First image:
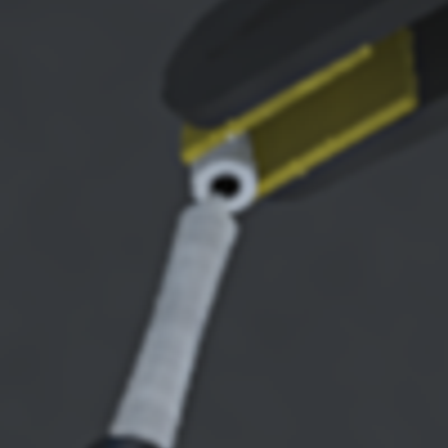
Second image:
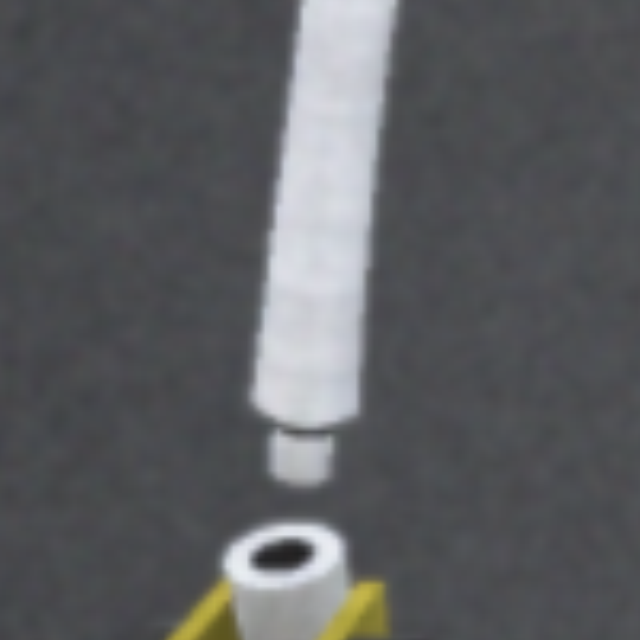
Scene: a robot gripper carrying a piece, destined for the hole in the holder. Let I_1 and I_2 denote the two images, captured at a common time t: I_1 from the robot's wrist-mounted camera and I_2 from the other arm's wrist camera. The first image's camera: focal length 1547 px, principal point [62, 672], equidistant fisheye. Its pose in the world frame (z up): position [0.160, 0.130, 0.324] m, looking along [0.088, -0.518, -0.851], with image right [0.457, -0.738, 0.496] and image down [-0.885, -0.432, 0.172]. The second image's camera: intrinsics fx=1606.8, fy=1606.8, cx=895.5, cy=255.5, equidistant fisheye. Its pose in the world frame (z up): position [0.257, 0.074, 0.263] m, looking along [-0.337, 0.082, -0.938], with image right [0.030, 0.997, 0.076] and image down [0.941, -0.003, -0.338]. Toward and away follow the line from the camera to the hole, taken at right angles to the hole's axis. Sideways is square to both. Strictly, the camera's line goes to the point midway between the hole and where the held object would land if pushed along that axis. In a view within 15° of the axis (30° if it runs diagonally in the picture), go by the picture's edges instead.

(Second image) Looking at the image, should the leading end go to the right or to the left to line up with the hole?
left
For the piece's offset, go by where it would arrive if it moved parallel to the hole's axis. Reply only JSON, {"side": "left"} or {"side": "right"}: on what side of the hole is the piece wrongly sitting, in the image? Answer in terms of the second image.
{"side": "right"}
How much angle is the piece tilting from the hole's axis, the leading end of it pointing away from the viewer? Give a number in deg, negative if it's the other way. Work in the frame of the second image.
-3
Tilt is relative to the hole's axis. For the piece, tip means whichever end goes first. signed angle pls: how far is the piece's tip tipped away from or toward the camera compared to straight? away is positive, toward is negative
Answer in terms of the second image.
-3°
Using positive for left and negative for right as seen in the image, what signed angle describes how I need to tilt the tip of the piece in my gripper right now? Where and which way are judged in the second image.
-13°
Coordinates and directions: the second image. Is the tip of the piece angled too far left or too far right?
Too far left
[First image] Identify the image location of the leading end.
[213, 206]
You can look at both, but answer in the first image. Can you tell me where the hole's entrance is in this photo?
[225, 186]
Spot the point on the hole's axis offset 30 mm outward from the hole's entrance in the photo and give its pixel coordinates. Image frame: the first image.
[245, 334]
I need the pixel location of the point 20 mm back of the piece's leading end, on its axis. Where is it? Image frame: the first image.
[185, 297]
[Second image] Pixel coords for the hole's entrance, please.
[283, 555]
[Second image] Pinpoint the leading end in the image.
[300, 472]
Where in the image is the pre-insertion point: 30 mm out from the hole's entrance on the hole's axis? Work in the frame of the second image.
[209, 112]
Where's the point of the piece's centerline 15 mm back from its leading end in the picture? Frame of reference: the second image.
[319, 247]
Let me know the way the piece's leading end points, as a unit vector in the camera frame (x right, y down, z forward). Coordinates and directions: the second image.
[-0.19, 0.96, 0.21]
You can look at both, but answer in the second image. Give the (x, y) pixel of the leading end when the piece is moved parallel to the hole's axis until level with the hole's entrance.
[315, 550]
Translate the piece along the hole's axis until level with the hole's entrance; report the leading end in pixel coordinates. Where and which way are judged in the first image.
[210, 180]
